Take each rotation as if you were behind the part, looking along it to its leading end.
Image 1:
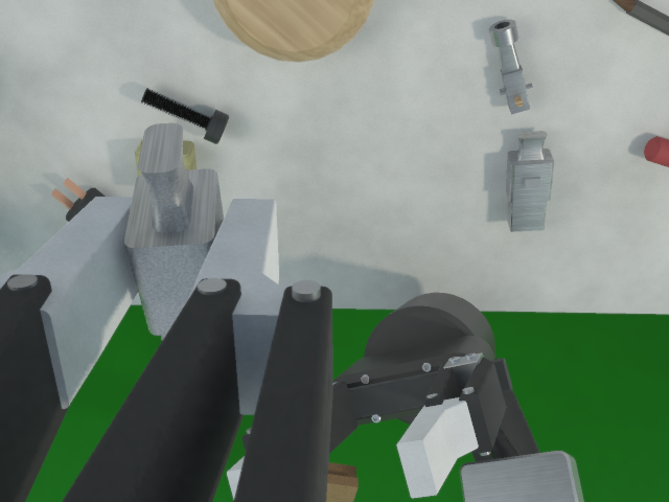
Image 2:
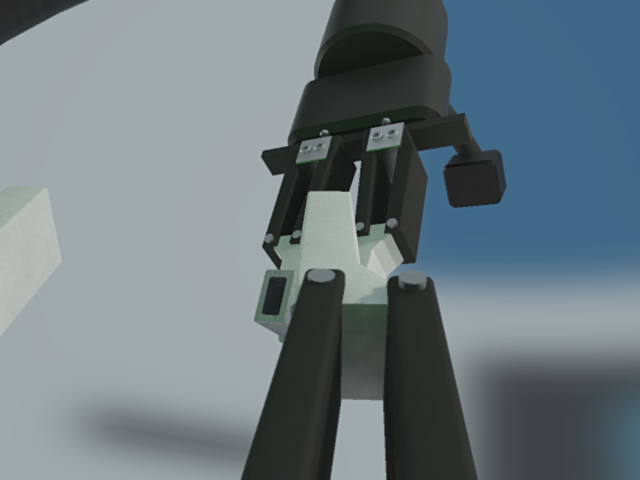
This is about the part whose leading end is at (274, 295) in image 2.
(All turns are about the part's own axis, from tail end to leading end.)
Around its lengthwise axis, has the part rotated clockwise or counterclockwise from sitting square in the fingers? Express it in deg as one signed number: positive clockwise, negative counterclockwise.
-8
